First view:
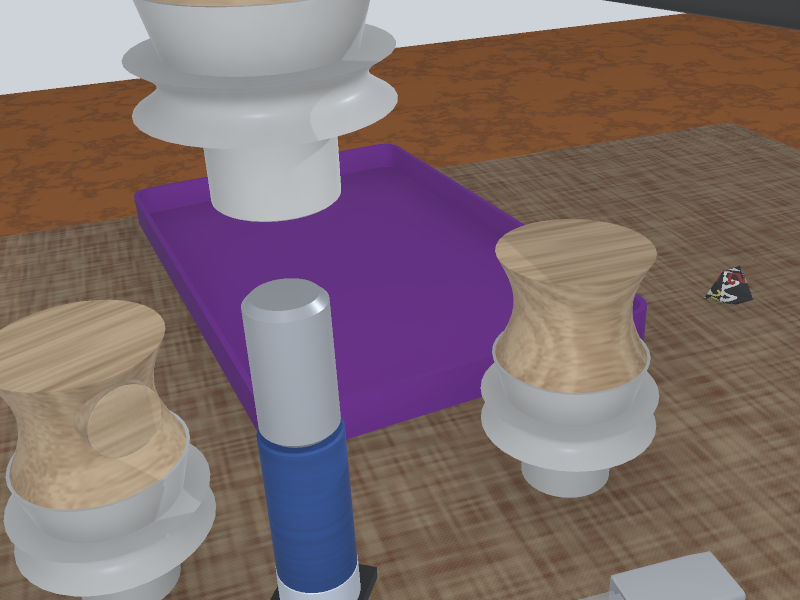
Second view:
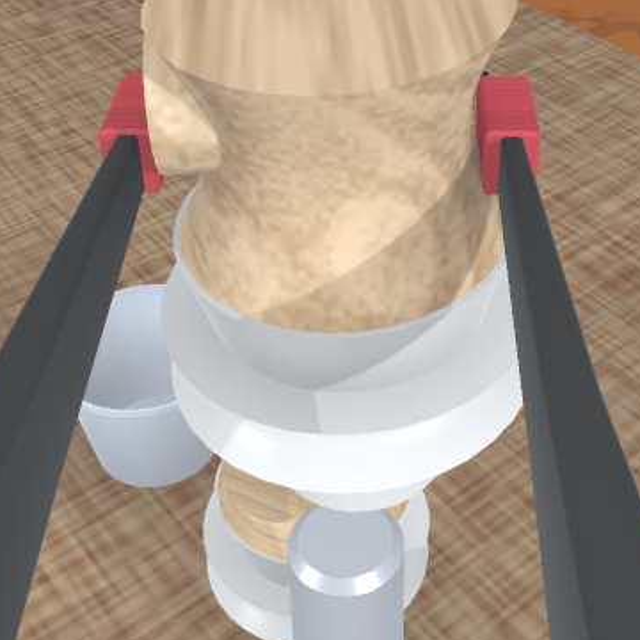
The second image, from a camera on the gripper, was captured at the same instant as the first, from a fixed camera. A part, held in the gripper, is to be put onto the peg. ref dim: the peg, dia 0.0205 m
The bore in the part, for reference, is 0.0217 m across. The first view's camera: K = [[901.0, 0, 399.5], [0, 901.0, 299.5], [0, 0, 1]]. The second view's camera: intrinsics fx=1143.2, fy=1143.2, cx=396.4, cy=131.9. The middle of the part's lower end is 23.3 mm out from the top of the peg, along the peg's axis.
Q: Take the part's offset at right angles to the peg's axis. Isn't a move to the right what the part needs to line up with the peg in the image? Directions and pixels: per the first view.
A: No
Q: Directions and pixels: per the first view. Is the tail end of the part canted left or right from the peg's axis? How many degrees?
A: right, 1°
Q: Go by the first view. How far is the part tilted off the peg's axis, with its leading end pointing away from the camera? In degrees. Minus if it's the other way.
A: 3
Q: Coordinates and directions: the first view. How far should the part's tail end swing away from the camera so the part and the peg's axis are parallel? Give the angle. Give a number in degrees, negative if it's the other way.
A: 3
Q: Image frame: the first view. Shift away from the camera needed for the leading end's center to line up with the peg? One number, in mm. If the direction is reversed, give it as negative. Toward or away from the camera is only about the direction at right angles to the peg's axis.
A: -3
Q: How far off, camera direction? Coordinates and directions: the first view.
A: 3 mm too far from the camera.
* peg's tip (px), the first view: [284, 294]
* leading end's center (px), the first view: [276, 194]
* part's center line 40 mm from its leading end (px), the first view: [256, 10]
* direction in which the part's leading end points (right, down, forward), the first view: [0.03, 0.86, 0.50]
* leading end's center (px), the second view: [361, 439]
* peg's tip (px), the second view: [345, 537]
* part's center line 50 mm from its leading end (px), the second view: [343, 193]
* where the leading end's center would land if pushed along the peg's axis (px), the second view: [362, 534]
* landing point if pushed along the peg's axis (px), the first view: [287, 288]
